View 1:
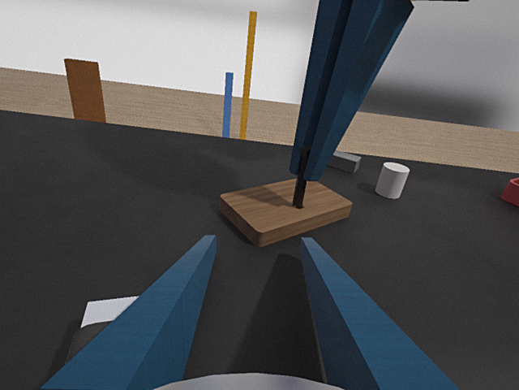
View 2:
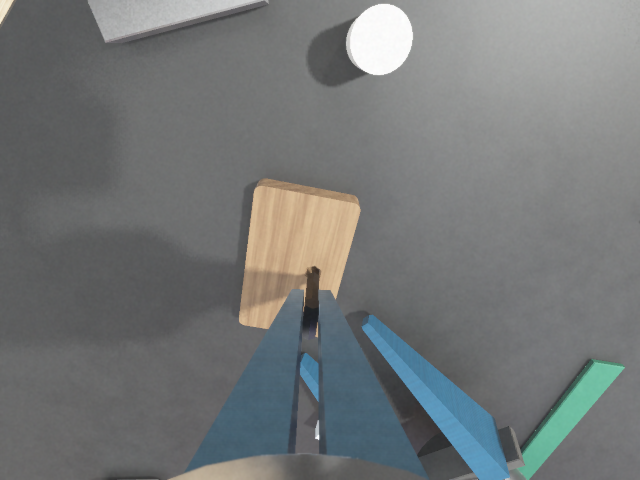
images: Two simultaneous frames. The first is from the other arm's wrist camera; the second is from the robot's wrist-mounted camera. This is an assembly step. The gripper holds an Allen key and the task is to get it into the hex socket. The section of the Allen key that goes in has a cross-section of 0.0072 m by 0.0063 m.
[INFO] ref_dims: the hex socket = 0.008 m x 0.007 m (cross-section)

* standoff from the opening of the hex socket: 2 mm

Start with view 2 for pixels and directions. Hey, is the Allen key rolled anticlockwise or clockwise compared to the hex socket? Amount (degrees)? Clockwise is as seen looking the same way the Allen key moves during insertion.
anticlockwise, 4 deg
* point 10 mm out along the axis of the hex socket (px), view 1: (300, 193)

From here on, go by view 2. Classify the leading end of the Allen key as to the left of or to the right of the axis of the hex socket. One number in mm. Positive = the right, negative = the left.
0

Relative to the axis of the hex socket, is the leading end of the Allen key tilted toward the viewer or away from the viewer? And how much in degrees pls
0 deg

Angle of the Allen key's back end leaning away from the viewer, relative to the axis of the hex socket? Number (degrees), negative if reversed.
0
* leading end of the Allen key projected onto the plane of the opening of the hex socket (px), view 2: (313, 275)

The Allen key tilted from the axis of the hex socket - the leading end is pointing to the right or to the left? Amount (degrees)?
right, 1 deg

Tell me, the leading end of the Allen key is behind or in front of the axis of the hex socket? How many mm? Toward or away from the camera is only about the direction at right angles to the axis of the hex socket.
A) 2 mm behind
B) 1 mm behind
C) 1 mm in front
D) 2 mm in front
A
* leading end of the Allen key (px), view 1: (297, 204)
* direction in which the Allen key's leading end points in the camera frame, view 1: [-0.10, 0.89, 0.45]
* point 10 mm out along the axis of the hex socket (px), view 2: (312, 283)
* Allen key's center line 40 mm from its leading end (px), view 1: (307, 150)
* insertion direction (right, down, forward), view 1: [-0.11, 0.88, 0.47]
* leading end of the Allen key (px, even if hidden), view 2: (313, 277)
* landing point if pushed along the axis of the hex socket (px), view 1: (296, 206)
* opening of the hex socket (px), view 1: (297, 205)
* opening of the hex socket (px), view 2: (313, 273)
